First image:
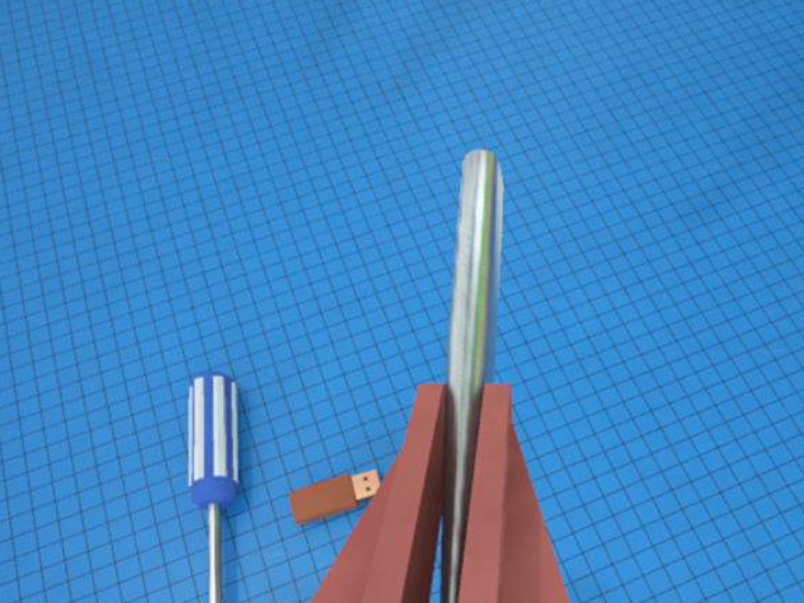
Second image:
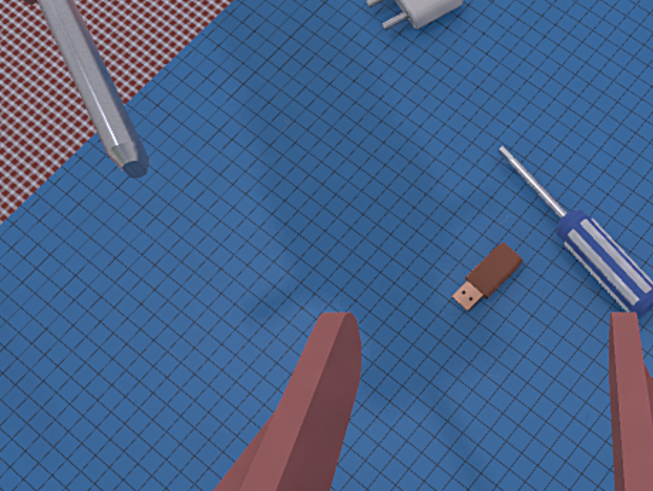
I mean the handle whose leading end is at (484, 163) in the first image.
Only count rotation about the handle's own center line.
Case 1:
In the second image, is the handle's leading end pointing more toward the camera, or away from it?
toward
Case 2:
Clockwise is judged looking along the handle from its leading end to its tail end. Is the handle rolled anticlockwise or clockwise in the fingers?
clockwise
